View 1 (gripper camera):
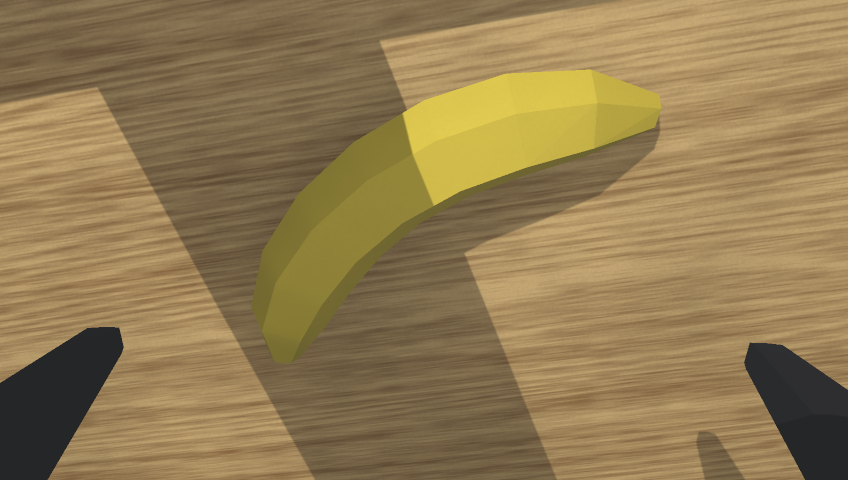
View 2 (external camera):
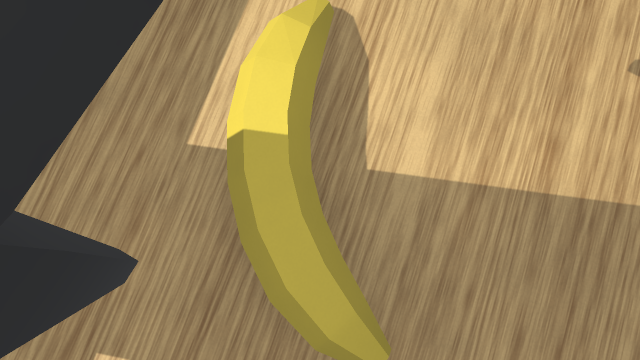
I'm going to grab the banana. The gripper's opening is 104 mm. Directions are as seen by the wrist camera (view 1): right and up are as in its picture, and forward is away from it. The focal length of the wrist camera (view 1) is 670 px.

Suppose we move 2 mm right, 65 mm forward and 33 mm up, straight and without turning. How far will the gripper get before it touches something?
All the way

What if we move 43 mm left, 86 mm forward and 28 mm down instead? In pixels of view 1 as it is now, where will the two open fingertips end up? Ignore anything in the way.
(107, 389) and (459, 398)

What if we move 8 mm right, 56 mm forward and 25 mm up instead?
(255, 205) and (672, 214)

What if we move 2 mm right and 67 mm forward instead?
(243, 301) and (634, 310)

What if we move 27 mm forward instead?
(179, 318) and (683, 330)

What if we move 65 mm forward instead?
(232, 301) and (626, 310)
